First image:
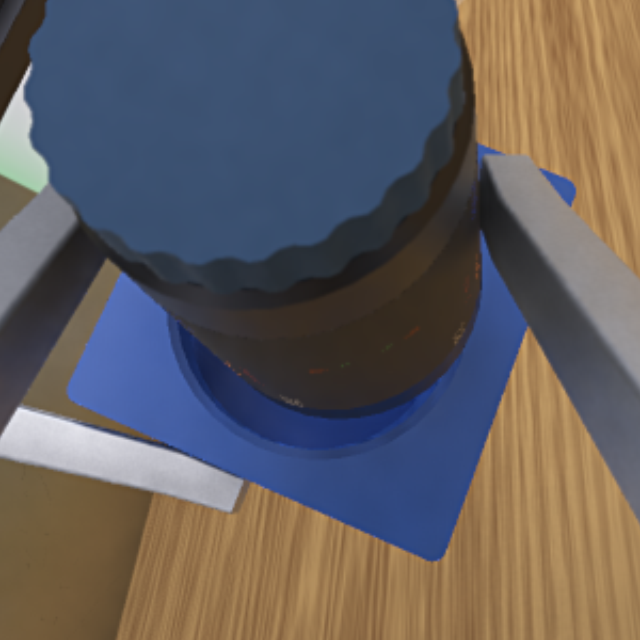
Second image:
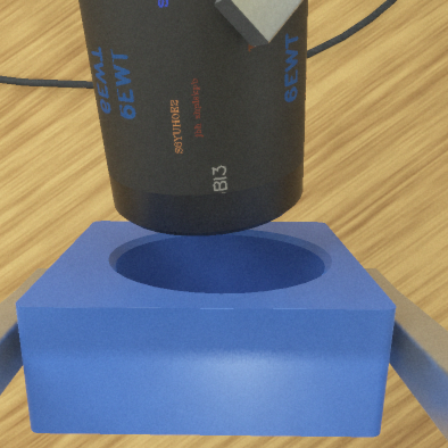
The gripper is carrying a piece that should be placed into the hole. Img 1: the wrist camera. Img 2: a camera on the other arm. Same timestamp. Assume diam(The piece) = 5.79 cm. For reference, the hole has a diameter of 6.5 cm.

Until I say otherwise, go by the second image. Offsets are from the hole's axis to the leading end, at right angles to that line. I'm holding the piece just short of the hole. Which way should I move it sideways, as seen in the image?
Right.
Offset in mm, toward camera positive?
-3.7 mm
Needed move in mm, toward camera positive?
3.7 mm
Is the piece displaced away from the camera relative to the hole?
Yes
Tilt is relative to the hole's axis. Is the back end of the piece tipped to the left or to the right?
left
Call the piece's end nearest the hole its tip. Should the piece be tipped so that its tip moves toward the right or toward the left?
Its tip should move toward the left.
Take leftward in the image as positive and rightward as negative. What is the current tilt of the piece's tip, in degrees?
-4°
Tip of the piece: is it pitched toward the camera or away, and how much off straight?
Away, 13°
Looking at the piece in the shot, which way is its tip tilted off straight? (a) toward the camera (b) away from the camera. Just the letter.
b
